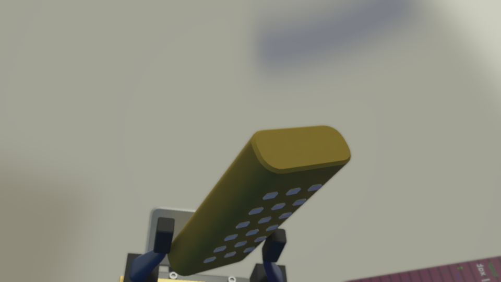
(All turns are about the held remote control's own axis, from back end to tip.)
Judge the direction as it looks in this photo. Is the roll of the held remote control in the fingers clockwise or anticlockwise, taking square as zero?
Anticlockwise

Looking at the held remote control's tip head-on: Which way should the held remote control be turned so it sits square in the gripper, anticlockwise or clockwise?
Clockwise

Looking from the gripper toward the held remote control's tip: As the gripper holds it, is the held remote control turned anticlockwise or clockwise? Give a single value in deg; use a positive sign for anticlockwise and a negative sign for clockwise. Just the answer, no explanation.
-23.5

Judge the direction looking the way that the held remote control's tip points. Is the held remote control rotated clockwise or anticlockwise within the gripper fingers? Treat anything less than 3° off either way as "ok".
Clockwise
